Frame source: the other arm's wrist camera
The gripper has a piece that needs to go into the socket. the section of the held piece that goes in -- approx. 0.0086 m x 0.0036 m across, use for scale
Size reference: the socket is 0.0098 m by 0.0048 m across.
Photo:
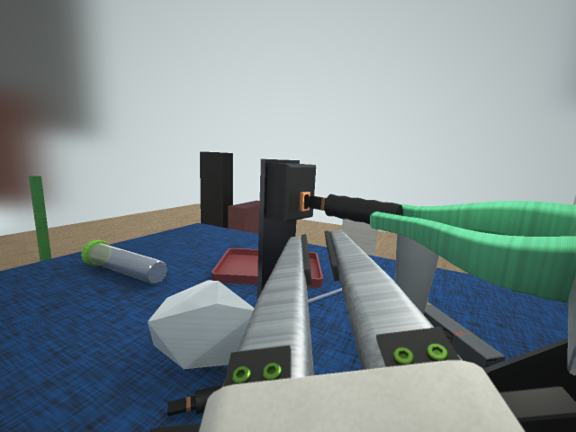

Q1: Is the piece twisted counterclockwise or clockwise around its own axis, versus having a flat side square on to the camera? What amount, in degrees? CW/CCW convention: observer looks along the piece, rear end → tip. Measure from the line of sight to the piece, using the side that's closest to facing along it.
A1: Can't tell exactly from this view: probably between 11° clockwise and 20° counterclockwise. I'd look again from closer, or from another side.
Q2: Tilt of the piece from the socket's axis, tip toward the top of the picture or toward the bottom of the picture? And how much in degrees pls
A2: 0°
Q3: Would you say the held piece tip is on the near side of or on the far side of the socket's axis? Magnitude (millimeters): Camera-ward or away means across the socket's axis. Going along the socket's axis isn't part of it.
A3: far side, 2.0 mm
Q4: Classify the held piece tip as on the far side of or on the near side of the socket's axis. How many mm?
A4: far side, 2.0 mm
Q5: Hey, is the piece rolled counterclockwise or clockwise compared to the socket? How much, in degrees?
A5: Can't tell exactly from this view: probably between 12° clockwise and 20° counterclockwise. I'd look again from closer, or from another side.
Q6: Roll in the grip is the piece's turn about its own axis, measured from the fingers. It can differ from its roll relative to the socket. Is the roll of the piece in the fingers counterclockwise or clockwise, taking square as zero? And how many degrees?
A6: Can't tell exactly from this view: somewhere between 28° clockwise and 3° counterclockwise. A closer look or another angle would help.
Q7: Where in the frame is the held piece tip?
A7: [310, 201]
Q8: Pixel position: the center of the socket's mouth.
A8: [306, 201]
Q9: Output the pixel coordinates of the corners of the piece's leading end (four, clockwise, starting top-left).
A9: [309, 196], [312, 196], [310, 207], [308, 207]
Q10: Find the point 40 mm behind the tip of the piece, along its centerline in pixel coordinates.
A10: [362, 210]
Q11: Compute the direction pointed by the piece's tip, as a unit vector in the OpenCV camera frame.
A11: [-0.74, -0.17, 0.65]
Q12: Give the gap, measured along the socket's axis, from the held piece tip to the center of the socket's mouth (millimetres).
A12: 1.6 mm
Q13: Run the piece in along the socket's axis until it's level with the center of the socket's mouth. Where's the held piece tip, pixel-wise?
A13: [308, 201]
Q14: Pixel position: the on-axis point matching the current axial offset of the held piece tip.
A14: [308, 202]
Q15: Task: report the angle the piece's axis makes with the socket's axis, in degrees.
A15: 0°
